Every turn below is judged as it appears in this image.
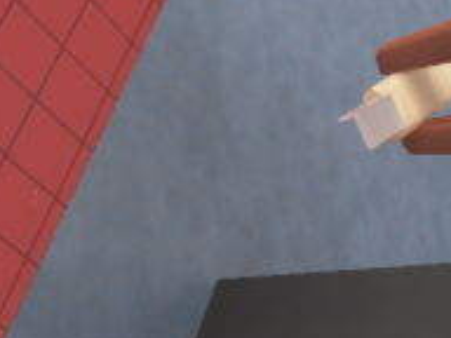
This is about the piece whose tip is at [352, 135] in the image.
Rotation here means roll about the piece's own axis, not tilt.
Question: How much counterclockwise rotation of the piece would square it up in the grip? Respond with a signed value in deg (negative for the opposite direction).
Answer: -7.6
